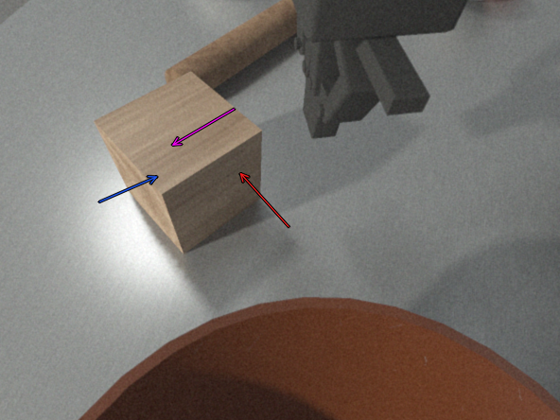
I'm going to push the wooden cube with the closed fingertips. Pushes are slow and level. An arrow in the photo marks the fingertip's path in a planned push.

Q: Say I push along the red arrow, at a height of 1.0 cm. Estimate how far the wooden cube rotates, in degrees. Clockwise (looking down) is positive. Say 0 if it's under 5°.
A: -42
